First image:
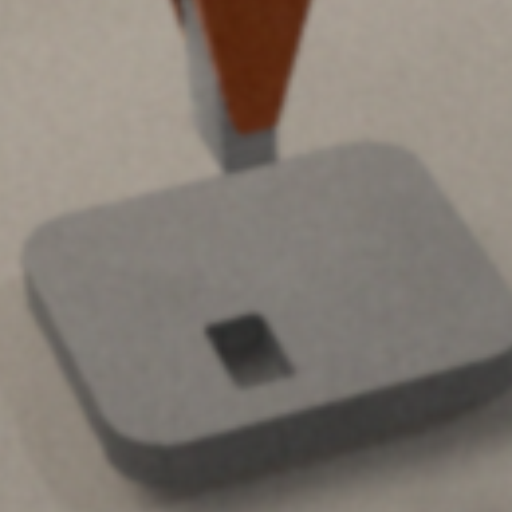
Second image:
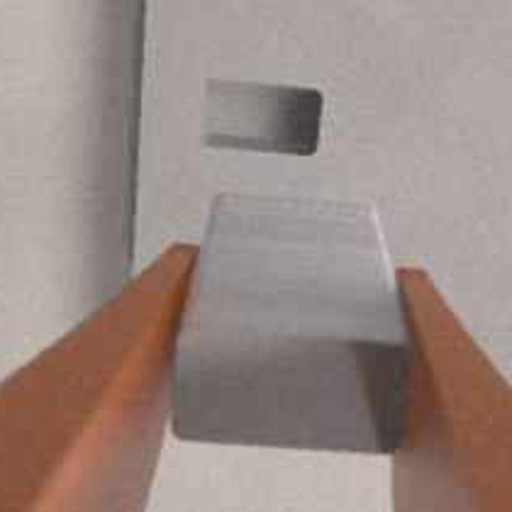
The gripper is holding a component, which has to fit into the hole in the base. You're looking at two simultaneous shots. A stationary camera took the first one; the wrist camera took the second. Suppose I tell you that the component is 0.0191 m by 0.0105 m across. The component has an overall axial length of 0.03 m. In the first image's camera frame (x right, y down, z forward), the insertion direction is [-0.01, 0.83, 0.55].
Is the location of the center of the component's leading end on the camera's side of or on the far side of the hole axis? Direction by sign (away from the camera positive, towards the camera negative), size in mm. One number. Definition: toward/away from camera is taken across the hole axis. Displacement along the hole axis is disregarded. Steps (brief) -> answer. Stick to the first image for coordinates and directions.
The first image: tip at (234, 141), hole at (249, 350)
The second image: tip at (291, 240), hole at (259, 117)
Let g be the gap along the axis, d the offset away from the first image's camera, and s the offset to the right in the first image
s ≈ -0.9 mm
In the first image it looks 37.7 mm out along the axis: 0.77 g + 0.64 d = 37.7
In the second image it looks 7.4 mm across the axis (right is positive): 0.99 d - 0.15 s = 7.4
Solving: g = 42.9 mm, d = 7.3 mm
=> 7.3
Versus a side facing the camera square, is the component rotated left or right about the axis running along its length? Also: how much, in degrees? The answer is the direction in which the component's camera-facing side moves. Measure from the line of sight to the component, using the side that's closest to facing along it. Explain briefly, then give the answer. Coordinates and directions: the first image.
Across its tip, its midline runs from (207, 148) to (262, 134)
Square to the camera, that would run from (205, 143) to (264, 139)
So it's rolled about 18° right
=> Right, 18°
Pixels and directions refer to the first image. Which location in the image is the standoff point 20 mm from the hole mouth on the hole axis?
(245, 265)
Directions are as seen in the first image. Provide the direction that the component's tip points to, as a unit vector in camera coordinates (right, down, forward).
[0.02, 0.85, 0.53]
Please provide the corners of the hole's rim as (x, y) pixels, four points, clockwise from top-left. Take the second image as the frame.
(200, 77), (324, 89), (316, 157), (196, 145)
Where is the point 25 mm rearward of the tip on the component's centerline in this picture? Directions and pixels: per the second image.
(291, 359)
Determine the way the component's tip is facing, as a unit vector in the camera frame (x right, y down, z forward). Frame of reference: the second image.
[-0.03, -0.25, 0.97]
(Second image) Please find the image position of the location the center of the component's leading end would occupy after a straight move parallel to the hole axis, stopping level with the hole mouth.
(302, 130)
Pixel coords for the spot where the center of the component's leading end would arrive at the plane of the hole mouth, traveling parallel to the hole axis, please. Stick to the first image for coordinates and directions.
(243, 325)
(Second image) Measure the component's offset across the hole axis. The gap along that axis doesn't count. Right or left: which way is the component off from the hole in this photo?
It's off to the right.
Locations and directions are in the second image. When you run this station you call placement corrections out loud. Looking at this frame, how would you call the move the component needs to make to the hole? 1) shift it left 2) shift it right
1
